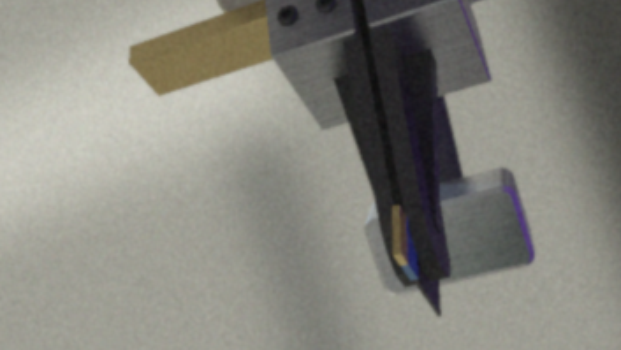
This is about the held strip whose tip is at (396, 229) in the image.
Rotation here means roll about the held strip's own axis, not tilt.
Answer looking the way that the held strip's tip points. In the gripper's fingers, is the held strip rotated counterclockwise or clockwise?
Counterclockwise
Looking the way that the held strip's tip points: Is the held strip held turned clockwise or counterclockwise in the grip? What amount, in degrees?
7° counterclockwise
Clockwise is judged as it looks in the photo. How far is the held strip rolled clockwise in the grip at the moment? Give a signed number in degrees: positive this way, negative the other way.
7
